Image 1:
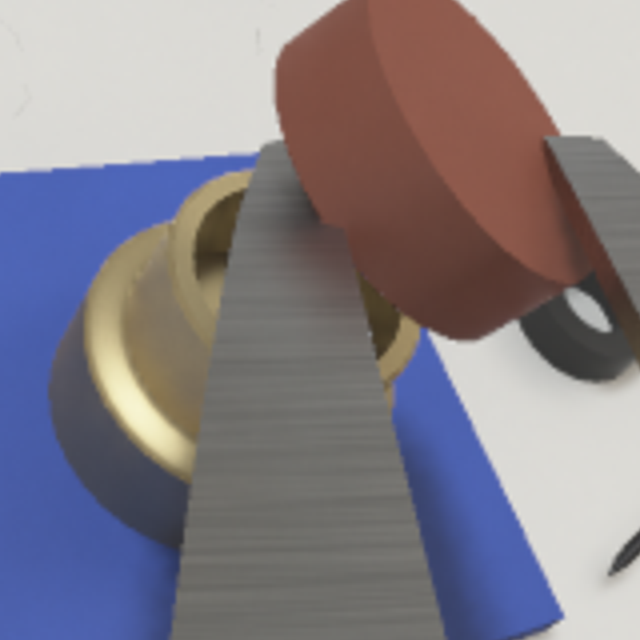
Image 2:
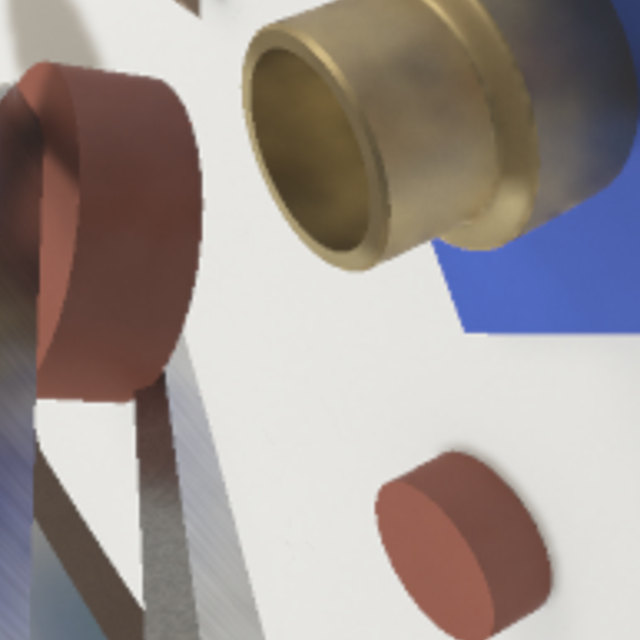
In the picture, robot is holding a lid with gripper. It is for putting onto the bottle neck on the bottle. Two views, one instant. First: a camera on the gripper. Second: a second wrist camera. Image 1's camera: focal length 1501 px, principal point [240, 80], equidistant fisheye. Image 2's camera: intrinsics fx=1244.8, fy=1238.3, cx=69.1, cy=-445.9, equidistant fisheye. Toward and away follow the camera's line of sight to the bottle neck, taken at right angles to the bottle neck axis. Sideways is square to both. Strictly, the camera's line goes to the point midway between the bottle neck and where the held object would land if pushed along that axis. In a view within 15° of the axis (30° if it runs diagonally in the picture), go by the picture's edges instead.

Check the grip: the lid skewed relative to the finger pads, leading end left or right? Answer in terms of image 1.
Left
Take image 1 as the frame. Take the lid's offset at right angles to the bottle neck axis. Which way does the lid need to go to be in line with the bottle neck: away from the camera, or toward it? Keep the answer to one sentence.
It needs to go away from the camera.
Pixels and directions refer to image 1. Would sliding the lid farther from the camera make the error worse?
No
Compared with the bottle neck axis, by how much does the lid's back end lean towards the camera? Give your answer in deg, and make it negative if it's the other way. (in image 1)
-17
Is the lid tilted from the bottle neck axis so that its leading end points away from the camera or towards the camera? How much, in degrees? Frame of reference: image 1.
Towards, 17 degrees
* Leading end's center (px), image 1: [393, 184]
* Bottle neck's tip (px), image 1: [300, 277]
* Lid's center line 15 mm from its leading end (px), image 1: [486, 123]
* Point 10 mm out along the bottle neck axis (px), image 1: [328, 238]
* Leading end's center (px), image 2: [130, 240]
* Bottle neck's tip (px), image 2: [306, 151]
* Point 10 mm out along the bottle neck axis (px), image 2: [246, 175]
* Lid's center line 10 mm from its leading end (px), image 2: [58, 232]
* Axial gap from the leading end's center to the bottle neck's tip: 30.6 mm
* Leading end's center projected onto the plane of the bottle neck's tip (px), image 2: [328, 165]
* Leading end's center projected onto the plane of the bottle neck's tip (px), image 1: [298, 311]
